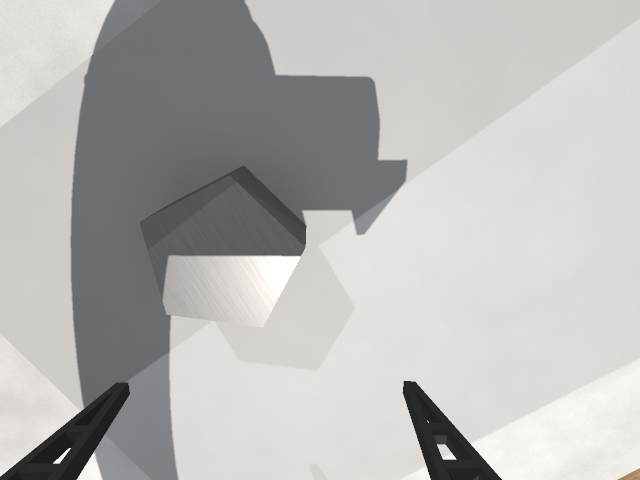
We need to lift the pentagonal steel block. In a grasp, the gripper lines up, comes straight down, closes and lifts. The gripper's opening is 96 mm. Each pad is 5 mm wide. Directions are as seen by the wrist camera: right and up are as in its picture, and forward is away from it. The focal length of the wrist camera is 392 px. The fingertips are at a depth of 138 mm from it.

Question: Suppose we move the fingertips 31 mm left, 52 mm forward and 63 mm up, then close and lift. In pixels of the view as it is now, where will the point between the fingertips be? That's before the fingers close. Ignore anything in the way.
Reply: (218, 216)

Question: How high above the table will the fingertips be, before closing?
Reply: 24 mm

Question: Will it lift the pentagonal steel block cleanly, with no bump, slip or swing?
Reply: No.
